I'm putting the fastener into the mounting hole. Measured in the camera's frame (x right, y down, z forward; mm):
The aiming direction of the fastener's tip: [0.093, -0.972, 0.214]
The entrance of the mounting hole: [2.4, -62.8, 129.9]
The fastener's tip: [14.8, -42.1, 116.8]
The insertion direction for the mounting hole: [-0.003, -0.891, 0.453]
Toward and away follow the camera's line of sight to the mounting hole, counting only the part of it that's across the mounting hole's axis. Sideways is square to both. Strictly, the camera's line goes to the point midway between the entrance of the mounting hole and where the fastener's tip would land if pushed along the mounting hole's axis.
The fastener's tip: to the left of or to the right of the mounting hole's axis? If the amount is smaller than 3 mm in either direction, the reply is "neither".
right
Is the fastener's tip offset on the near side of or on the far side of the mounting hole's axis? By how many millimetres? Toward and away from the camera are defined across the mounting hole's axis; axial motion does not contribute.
1 mm to the near side
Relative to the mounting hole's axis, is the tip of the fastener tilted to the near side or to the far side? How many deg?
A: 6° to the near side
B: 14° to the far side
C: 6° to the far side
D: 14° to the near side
D
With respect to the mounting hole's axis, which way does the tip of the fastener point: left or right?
right
